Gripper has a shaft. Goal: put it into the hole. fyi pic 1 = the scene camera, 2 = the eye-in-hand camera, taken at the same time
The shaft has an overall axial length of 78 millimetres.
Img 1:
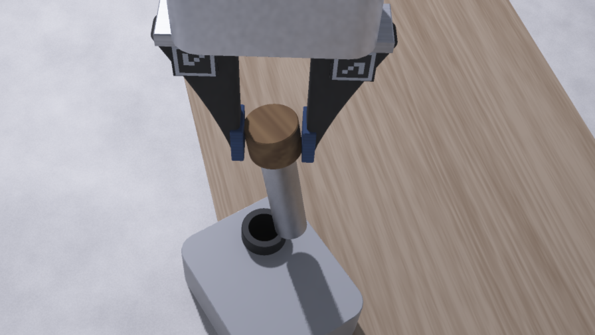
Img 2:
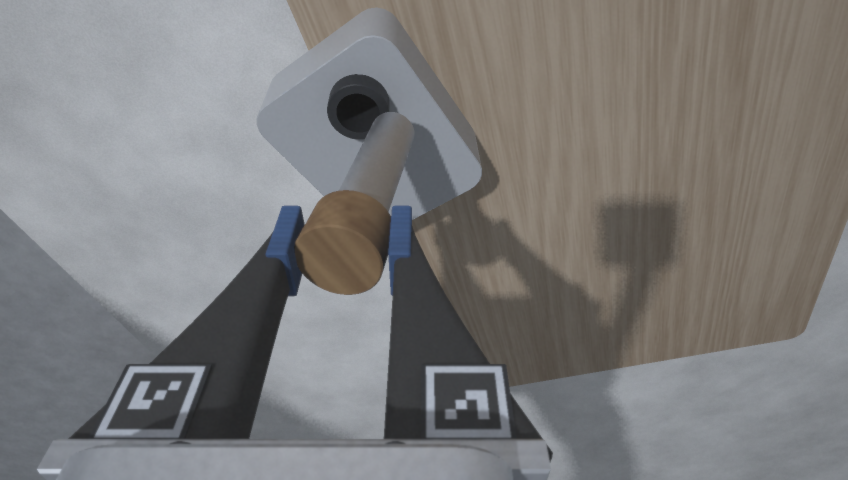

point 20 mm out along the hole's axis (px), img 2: (354, 141)

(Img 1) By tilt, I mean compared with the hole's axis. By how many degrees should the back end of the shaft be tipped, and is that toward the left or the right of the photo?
10°, toward the right.

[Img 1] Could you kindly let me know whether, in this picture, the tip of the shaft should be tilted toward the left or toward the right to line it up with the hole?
The tip should be tilted toward the left.
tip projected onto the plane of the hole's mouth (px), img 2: (393, 121)
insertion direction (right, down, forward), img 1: [-0.07, 0.57, 0.82]
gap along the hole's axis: 7.7 mm
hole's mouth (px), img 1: (264, 227)
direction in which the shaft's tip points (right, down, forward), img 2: [0.14, -0.61, 0.78]

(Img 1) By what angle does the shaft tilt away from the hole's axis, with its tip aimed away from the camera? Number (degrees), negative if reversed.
-4
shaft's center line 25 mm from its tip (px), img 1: (285, 197)
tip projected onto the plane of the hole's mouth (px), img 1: (290, 234)
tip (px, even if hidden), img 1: (291, 226)
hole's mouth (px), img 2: (358, 113)
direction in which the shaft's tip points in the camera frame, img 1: [0.10, 0.63, 0.77]
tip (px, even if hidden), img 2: (393, 131)

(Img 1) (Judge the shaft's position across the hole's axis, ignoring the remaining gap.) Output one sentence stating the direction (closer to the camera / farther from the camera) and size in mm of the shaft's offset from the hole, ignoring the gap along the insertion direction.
The shaft is 2.7 mm closer to the camera.

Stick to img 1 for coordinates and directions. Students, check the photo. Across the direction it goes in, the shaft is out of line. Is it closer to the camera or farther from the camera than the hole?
Closer
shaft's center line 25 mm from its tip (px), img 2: (379, 163)

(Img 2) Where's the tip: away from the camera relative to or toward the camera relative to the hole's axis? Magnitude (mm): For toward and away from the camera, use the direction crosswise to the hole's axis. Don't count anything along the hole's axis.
1.7 mm away

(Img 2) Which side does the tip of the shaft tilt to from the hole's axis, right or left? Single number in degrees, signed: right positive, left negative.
11
